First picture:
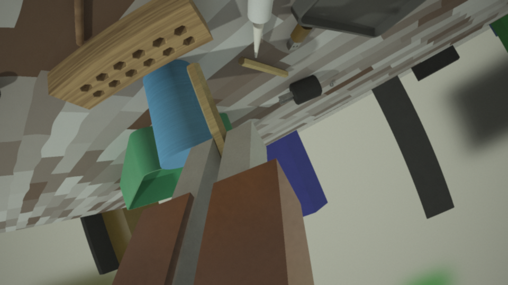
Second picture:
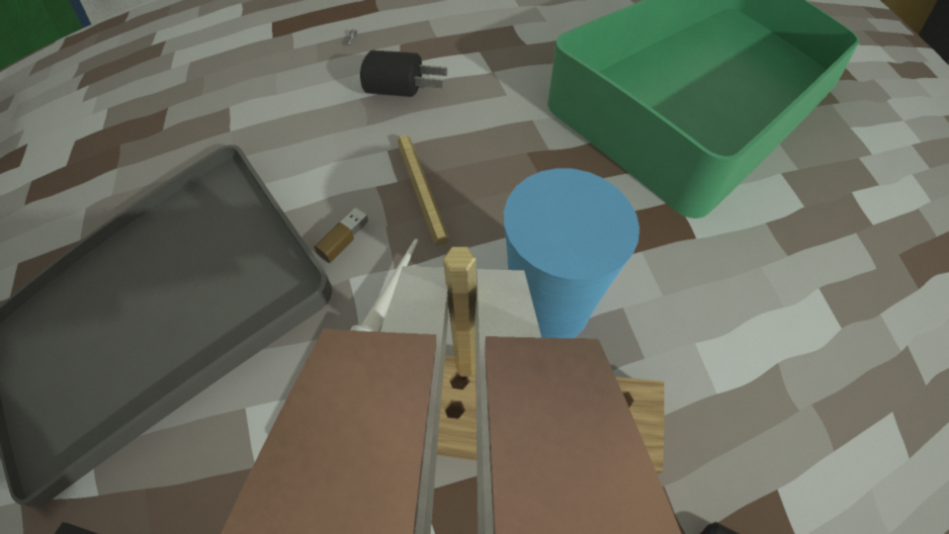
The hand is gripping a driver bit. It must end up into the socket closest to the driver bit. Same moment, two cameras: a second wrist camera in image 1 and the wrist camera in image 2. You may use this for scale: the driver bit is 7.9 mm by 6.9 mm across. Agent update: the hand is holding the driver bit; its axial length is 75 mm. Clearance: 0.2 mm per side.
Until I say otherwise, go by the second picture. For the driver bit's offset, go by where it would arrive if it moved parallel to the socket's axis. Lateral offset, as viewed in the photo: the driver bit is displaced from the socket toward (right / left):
Right
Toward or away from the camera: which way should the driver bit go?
Away from the camera
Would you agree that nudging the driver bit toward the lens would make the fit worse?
Yes
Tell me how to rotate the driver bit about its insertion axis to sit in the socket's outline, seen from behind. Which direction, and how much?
Clockwise, 7 degrees
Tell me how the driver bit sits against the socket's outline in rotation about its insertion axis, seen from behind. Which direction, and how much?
Counterclockwise, 7 degrees
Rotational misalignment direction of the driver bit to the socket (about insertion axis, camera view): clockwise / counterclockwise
counterclockwise
